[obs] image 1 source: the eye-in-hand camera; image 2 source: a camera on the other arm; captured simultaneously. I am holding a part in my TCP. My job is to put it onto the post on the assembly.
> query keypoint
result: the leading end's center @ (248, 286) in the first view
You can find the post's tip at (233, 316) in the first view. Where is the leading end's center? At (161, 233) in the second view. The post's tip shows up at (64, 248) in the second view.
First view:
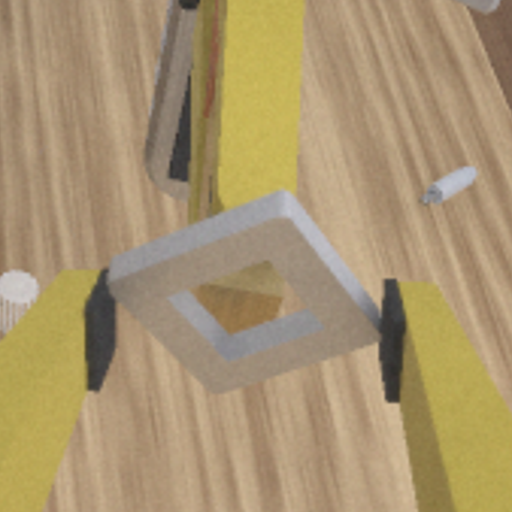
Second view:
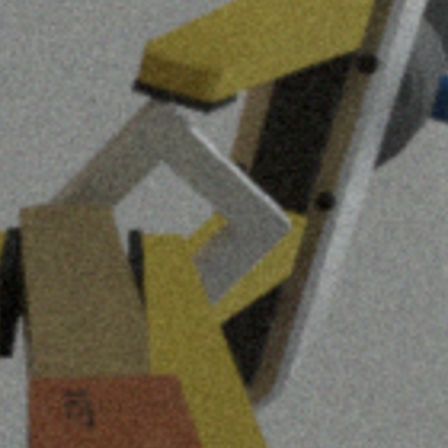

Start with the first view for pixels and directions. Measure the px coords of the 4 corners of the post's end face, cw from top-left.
(201, 282), (283, 297), (264, 348), (186, 335)

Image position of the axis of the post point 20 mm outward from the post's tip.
(226, 421)

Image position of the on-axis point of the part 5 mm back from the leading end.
(246, 313)

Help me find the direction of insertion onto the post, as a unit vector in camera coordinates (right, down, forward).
[0.03, -0.77, 0.64]

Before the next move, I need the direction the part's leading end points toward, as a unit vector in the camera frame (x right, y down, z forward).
[0.03, -0.78, 0.63]

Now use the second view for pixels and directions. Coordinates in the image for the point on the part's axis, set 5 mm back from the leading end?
(156, 222)

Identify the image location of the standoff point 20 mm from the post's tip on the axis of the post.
(55, 202)

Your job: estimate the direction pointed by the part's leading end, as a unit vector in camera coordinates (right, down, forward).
[0.10, 0.35, -0.93]

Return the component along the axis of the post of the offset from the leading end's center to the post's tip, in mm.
6.9 mm

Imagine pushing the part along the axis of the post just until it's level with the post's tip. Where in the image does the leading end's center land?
(168, 250)

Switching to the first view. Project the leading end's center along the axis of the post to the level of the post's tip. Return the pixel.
(250, 251)

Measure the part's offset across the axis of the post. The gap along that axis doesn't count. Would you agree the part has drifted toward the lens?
Yes

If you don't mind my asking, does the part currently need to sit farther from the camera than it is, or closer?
farther

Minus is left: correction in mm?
-1.9 mm

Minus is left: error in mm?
1.9 mm

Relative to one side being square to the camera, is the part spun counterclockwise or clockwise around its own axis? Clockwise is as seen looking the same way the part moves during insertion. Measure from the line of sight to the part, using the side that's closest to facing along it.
counterclockwise

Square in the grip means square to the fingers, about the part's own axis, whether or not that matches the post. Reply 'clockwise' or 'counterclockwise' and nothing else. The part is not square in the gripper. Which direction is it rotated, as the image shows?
counterclockwise

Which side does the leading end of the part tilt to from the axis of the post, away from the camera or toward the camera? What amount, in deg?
toward, 1 deg

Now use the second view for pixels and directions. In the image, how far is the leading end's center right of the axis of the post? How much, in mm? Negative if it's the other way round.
14.0

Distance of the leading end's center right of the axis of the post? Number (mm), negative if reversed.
14.0
